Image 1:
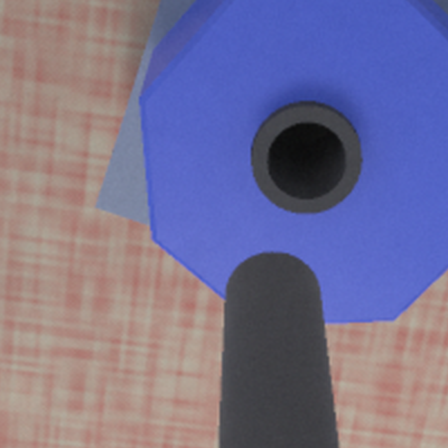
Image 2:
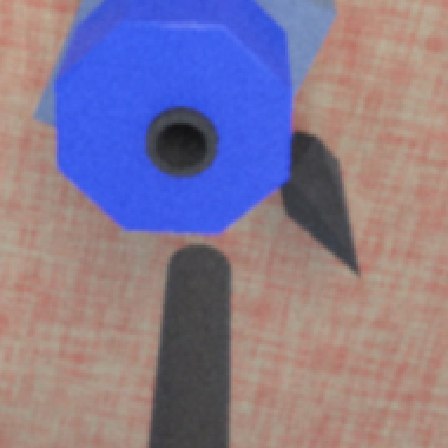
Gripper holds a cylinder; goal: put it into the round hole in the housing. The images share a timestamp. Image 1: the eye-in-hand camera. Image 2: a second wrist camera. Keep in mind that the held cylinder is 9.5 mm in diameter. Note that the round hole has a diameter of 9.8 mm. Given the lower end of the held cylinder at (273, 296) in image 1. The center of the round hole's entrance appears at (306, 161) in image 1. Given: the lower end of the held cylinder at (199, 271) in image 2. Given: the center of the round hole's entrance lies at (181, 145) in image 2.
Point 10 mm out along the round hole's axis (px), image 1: (309, 186)
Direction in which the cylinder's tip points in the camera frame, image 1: [-0.02, -0.46, 0.89]
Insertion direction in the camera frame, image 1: [-0.02, -0.46, 0.89]
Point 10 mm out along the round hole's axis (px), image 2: (178, 175)
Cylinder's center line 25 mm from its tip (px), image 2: (191, 404)
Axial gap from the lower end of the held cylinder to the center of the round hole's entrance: 3.81 cm
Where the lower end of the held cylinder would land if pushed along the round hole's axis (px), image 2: (207, 137)
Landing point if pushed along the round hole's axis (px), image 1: (268, 177)
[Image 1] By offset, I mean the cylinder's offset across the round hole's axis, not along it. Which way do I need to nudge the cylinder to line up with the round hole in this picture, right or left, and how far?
Right, 4.9 mm
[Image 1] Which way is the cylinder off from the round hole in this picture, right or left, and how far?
Left, 4.9 mm
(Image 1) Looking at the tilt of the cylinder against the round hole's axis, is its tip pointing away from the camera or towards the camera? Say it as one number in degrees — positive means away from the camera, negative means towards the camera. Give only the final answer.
0
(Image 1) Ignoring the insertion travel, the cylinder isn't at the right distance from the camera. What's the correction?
Bring it closer to the camera.
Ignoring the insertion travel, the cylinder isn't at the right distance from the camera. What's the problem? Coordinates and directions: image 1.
It's too far from the camera.
